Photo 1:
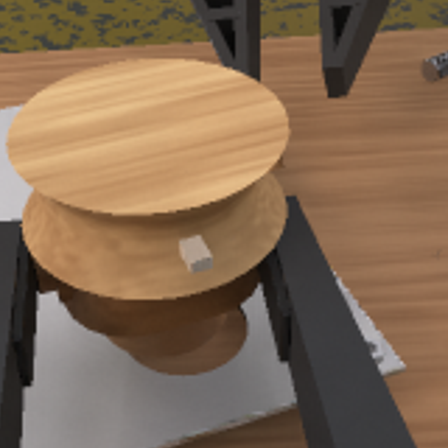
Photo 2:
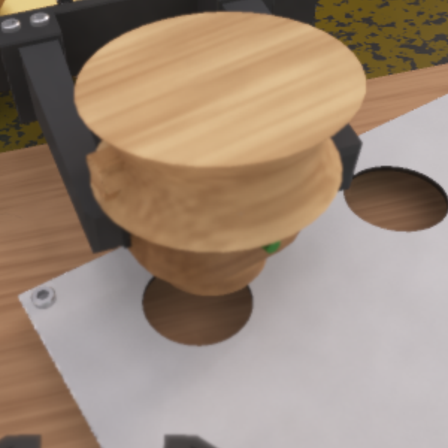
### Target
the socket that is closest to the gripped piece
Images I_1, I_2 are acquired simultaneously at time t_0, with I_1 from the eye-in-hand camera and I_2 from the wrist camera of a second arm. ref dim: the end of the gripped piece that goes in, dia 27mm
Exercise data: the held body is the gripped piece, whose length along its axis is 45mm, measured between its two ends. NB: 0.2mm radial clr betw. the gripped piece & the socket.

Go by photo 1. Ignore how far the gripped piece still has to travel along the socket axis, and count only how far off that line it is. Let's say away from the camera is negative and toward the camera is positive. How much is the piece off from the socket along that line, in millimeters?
+4.9 mm
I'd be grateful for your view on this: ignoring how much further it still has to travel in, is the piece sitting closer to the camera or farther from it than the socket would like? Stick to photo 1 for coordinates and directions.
closer
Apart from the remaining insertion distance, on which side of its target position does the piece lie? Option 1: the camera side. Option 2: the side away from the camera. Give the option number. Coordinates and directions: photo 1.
1
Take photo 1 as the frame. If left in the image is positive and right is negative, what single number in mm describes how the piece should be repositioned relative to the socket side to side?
-4.4 mm
